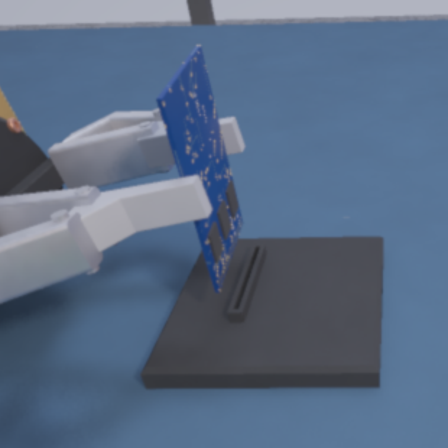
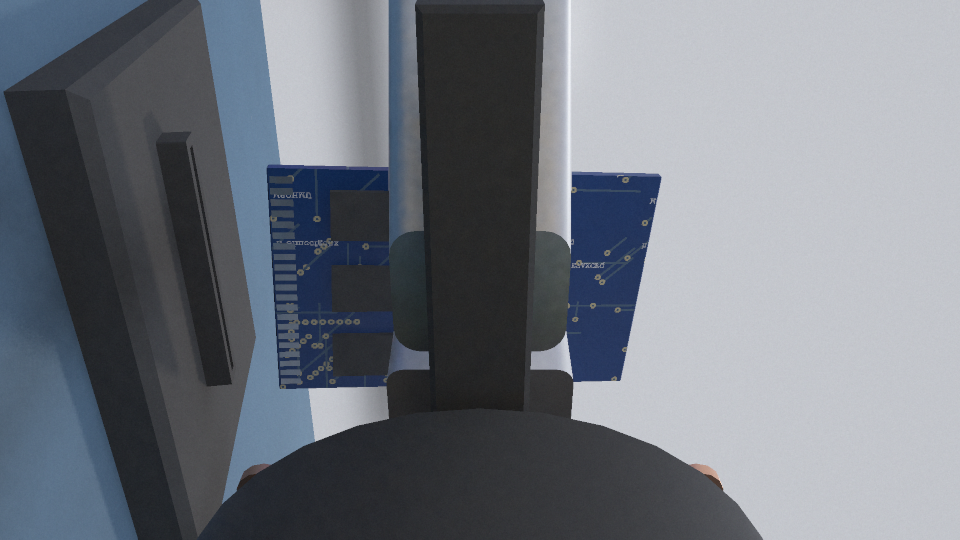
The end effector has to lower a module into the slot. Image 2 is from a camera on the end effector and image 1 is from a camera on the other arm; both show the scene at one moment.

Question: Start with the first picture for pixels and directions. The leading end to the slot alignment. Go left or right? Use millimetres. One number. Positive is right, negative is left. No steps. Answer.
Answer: +4.7

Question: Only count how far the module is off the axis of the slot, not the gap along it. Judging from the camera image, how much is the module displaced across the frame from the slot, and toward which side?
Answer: 4.7 mm toward the left

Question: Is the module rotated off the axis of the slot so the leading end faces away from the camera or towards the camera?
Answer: Away

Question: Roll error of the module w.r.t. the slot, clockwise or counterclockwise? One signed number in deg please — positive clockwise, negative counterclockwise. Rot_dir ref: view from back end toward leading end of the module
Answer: 0.0
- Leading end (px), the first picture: [230, 255]
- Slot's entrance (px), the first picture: [247, 275]
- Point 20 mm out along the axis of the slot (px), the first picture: [238, 229]
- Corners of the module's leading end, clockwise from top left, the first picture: [239, 223], [243, 223], [220, 292], [215, 292]
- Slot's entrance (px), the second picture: [213, 266]
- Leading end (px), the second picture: [273, 284]
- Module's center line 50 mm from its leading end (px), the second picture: [551, 284]
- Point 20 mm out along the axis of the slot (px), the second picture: [328, 259]
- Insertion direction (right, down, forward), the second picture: [-0.99, 0.07, -0.14]
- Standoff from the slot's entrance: 10.4 mm
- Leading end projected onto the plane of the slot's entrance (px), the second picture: [211, 289]
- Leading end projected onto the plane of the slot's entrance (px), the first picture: [235, 278]

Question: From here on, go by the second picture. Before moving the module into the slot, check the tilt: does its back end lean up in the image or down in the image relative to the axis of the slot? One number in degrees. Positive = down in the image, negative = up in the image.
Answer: +4.0

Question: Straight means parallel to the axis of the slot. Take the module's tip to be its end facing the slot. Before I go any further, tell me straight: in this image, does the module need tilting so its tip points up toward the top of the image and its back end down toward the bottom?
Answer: No
